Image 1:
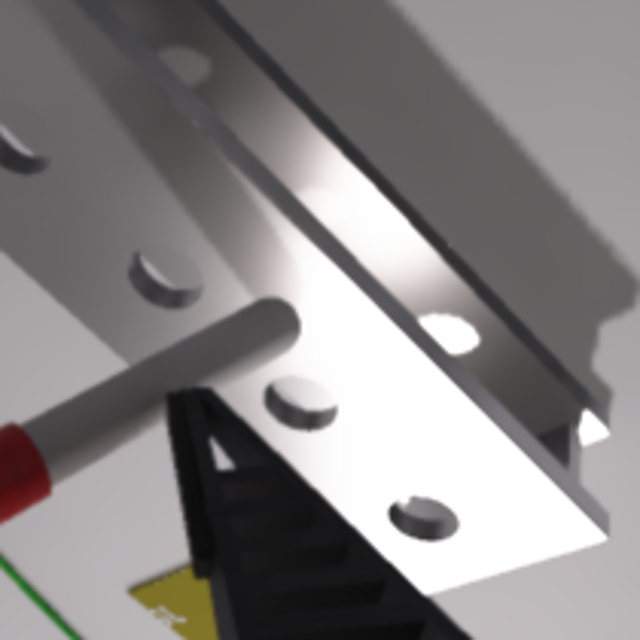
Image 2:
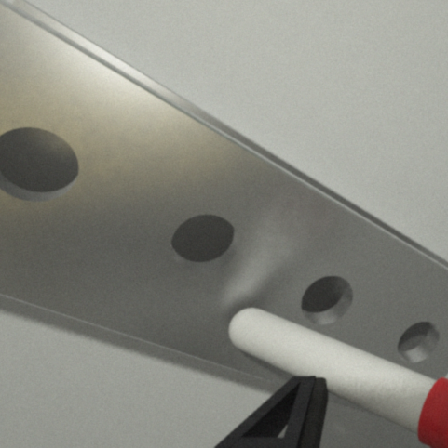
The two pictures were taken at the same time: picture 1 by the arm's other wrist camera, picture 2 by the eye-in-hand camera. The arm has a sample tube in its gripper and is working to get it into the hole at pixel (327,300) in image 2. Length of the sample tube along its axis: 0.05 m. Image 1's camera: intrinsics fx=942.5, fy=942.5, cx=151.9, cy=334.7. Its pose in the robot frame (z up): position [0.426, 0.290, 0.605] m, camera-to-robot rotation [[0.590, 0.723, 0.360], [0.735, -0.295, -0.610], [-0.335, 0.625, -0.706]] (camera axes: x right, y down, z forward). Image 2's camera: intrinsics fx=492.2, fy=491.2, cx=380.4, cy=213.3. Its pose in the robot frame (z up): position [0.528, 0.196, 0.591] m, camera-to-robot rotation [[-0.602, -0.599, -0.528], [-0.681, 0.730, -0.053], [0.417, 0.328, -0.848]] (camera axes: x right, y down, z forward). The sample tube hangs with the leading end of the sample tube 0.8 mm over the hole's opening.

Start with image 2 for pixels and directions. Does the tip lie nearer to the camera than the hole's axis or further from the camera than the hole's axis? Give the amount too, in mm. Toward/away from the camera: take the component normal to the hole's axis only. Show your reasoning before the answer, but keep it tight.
Image 2: tip at x=236, y=323, hole at x=327, y=300
Image 1: tip at x=292, y=315, hole at x=165, y=277
Let g be the gap along the axis, d the offset away from image 2's camera, and s the offset to the right in image 2
s ≈ -17.8 mm
In image 2 it looks -6.5 mm out along the axis: 0.58 g + 0.81 d + 0.12 s = -6.5
In image 1 it looks -4.0 mm out along the axis: 0.67 g - 0.59 d + 0.46 s = -4.0
Solving: g = 0.9 mm, d = -6.0 mm
=> 6.0 mm nearer

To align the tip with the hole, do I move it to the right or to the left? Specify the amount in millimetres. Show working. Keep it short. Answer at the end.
Tip at x=236, y=323, hole at x=327, y=300
Gap along the axis ≈ 0.8 mm
Pushed straight in, it lands at x=235, y=321
Its miss has a component of 91.0 px to the left
Scale that way ≈ 5.11 px/mm
Offset = 91.0 / 5.11 = 17.8 mm
=> 17.8 mm right

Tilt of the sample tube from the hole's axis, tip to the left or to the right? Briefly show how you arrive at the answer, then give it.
Tip at x=236, y=323
30 mm back along its center line: x=363, y=378
If it were straight, that would be at x=272, y=432
The difference has a component of 104.5 px to the right
At about 6.86 px/mm, that's 104.5 / 6.86 = 15.2 mm
Its rear end leans asin(15.2 / 30) = 30° that way, so its tip points to the left
=> Left
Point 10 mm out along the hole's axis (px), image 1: x=140, y=321
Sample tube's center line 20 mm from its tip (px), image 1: x=180, y=376
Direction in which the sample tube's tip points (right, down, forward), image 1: [0.78, -0.40, 0.47]
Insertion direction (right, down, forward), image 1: [0.33, -0.62, 0.71]
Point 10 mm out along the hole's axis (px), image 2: x=344, y=325
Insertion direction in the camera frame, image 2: [-0.42, -0.33, 0.85]
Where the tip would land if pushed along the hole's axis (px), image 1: x=294, y=311

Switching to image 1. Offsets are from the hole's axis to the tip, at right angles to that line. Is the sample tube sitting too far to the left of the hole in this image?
No

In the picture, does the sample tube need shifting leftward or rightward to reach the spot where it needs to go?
It needs shifting leftward.
